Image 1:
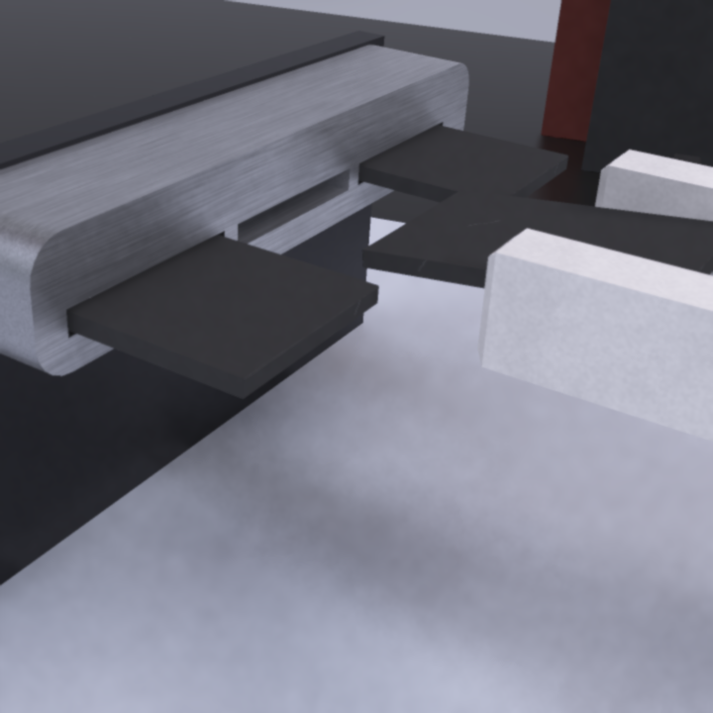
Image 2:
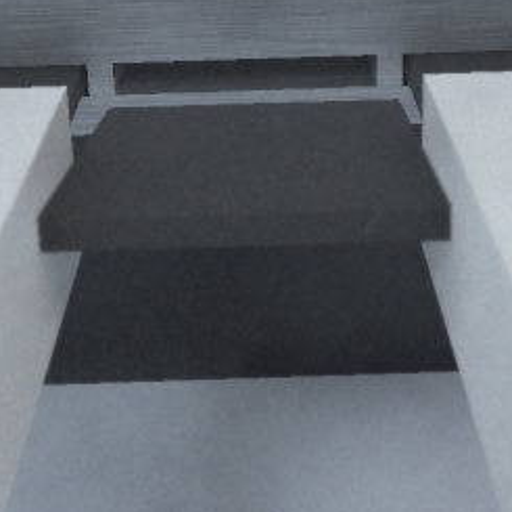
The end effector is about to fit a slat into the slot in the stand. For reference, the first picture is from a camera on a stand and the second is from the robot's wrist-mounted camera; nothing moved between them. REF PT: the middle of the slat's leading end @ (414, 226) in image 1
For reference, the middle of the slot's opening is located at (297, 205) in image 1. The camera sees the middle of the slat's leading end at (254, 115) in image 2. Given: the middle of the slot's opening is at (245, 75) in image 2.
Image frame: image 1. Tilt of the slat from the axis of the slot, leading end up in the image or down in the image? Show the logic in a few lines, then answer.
Leading end at (414, 226)
50 mm back along its center line: (695, 267)
If it were straight, that would be at (690, 304)
The difference has a component of 36.8 px up in the image
At about 6.41 px/mm, that's 36.8 / 6.41 = 5.7 mm
Its tail end leans asin(5.7 / 50) = 7° that way, so its leading end points down in the image
=> Down
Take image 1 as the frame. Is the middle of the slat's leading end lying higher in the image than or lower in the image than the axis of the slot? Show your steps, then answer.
Leading end at (414, 226), slot at (297, 205)
Gap along the axis ≈ 24.3 mm
Pushed straight in, it lands at (301, 193)
Its miss has a component of 12.7 px up in the image
Scale that way ≈ 5.34 px/mm
Offset = 12.7 / 5.34 = 2.4 mm
=> Higher
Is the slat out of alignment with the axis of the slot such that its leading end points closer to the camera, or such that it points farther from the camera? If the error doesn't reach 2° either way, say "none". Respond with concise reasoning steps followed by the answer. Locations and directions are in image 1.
If it were straight, the slat would be seen about 66° from end-on
It's seen about 62° from end-on
Its tail end leans 66 - 62 = 4° closer to the camera, so its leading end points farther from the camera
=> Farther
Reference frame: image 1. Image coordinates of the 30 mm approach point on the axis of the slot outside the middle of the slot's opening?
(438, 246)
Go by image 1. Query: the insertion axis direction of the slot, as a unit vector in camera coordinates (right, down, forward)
[-0.86, -0.30, 0.42]
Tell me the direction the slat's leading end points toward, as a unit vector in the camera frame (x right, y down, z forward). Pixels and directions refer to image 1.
[-0.85, -0.19, 0.49]
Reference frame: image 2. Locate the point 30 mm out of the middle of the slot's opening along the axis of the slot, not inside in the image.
(243, 146)
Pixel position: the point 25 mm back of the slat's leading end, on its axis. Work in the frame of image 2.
(250, 160)
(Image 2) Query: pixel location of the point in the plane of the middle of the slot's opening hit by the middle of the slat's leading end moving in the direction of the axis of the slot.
(253, 61)
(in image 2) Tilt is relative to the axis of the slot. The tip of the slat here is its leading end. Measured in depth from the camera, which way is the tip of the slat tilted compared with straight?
Away from the camera
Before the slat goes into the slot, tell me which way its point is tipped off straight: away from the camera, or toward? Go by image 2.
Away
